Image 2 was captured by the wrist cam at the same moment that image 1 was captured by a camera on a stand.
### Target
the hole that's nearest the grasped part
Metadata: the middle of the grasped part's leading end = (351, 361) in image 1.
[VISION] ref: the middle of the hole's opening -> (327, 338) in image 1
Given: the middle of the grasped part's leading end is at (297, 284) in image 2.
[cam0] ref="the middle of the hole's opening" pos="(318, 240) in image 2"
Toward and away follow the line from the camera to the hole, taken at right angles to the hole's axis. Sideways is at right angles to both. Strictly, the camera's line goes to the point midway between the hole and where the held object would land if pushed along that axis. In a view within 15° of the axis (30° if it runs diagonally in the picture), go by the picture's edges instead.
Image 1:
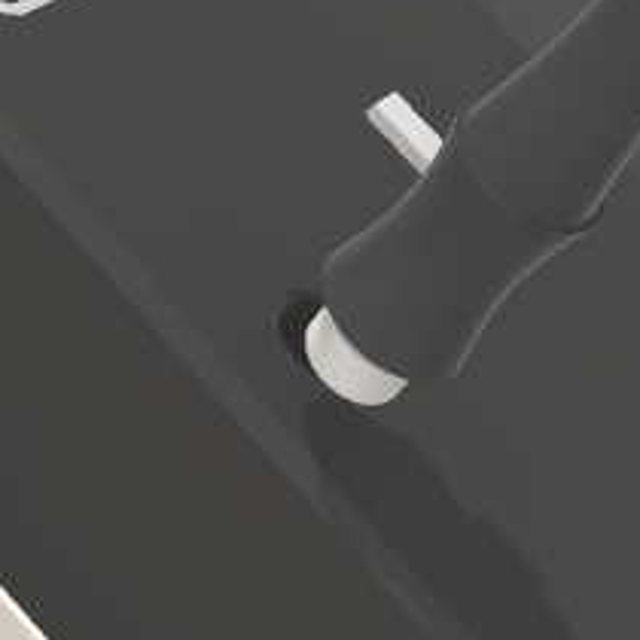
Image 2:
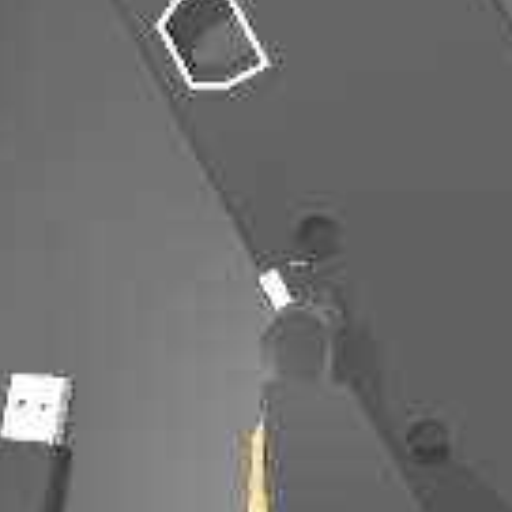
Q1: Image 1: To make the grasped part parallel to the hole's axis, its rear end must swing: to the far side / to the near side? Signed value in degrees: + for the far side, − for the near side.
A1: 2.9

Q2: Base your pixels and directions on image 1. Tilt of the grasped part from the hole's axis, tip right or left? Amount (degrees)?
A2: 1.9 degrees right

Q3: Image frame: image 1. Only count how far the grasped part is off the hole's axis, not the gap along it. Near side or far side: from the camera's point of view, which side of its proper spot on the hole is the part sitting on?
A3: Near side

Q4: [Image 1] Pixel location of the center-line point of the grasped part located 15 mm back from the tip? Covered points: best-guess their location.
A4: (483, 215)

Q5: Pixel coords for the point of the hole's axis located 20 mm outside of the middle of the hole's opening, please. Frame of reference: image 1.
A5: (513, 147)

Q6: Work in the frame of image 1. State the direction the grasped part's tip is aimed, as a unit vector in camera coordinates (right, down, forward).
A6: [-0.56, 0.62, 0.54]

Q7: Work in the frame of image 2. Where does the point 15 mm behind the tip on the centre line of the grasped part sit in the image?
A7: (298, 330)

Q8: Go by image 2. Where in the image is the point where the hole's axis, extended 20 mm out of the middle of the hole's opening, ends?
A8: (331, 297)

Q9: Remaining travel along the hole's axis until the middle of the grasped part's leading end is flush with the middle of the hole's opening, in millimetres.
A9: 4 mm

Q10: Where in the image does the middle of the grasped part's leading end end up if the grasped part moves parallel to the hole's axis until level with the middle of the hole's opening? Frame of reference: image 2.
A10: (295, 272)

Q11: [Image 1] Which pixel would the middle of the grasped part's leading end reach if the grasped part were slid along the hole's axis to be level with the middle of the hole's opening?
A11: (311, 401)

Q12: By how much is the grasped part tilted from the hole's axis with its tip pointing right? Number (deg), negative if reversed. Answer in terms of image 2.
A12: 3.4

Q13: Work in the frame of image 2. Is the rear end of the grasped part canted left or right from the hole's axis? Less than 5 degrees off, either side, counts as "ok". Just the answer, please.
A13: ok
